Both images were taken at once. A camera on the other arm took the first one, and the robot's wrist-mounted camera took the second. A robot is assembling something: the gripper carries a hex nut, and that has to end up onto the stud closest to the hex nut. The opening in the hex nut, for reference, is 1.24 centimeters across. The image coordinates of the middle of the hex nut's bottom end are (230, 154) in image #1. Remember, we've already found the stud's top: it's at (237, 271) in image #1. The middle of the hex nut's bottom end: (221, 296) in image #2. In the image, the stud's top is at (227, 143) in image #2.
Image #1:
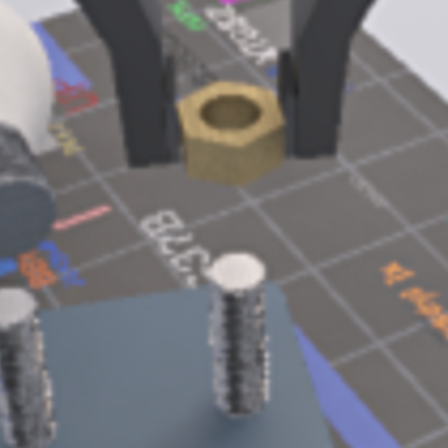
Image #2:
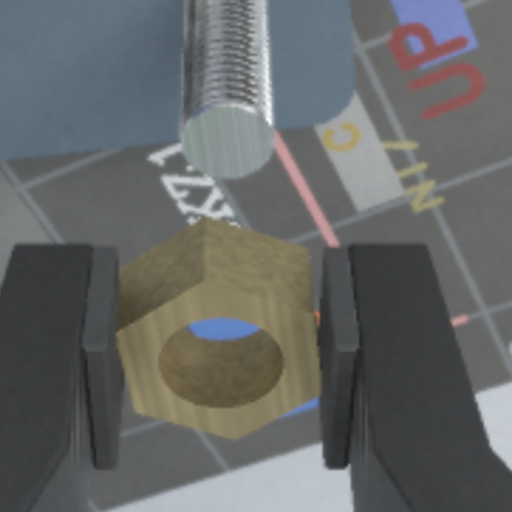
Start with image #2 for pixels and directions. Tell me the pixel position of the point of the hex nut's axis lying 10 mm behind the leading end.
(221, 363)
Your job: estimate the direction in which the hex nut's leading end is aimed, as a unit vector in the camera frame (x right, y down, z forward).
[0.00, -0.65, 0.76]
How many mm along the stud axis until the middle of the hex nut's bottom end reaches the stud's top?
29.9 mm
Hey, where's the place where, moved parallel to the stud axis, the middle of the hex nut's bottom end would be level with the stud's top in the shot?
(221, 136)
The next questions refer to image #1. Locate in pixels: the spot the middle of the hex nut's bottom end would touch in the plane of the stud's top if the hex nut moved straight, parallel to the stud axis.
(233, 267)
